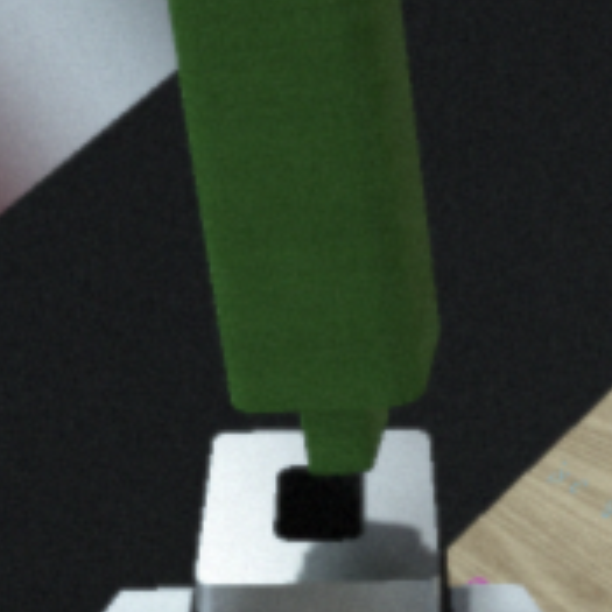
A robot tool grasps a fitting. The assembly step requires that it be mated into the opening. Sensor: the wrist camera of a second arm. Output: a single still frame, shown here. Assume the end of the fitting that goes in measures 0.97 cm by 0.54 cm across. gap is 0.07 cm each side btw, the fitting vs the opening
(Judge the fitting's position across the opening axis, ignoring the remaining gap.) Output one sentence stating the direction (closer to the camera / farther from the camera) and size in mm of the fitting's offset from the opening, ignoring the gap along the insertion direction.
The fitting is 2 mm closer to the camera.
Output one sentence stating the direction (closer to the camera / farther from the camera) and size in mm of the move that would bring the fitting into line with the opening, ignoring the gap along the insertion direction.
Move it 2 mm farther from the camera.
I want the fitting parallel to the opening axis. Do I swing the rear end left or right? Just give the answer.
right
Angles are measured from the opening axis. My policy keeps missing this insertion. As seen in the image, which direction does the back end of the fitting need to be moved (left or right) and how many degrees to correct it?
Right, 6 degrees
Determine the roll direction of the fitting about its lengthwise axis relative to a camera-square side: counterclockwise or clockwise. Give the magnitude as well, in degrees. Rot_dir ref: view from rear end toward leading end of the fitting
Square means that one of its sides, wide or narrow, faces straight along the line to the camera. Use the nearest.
13° clockwise
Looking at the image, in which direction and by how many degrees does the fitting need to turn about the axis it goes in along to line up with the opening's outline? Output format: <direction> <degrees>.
counterclockwise 9
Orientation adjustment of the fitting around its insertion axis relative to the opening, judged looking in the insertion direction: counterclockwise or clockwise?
counterclockwise
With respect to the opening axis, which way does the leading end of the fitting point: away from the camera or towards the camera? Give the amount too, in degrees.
2° towards
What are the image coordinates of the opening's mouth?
[320, 501]
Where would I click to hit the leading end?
[350, 444]
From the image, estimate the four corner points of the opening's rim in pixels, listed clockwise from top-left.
[281, 467], [360, 466], [361, 538], [277, 539]
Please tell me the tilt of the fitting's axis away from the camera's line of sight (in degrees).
62
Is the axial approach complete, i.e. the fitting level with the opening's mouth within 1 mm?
no
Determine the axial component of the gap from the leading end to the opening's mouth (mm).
6
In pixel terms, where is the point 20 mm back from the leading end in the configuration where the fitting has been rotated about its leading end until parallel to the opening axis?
[347, 218]
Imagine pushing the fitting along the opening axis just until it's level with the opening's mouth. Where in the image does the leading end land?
[350, 511]
